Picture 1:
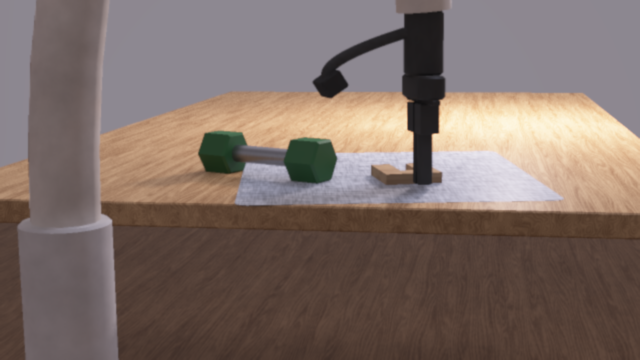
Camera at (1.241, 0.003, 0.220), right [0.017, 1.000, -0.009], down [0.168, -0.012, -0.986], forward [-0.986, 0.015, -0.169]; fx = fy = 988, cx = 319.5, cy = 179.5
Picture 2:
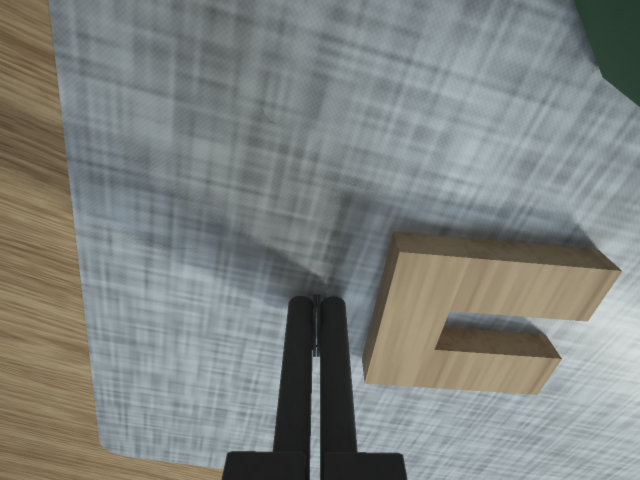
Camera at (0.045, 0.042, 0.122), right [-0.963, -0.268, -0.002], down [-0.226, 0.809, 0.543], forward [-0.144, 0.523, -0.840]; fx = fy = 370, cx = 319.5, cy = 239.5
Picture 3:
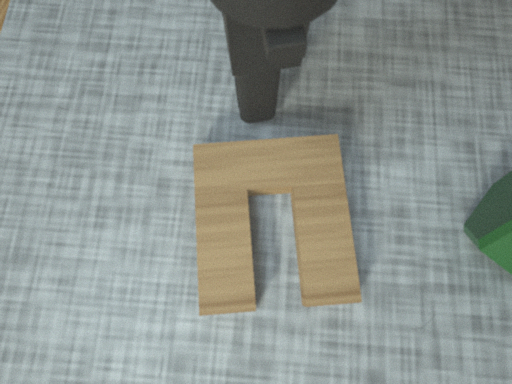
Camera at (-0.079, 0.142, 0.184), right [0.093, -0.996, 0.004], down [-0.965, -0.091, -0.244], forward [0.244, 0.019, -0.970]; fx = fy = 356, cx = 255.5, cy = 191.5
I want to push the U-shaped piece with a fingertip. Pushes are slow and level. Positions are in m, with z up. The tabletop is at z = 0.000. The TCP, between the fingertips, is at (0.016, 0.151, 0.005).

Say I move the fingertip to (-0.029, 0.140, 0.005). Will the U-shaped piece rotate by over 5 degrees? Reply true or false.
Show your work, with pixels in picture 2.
The push goes from (316, 311) to (423, 314).
In picture 2, it goes mostly right.
The center of mass is at (464, 320).
The push's line passes through the center of mass.
Pushing right, through the center of mass, slides it with almost no turn.
Answer: false
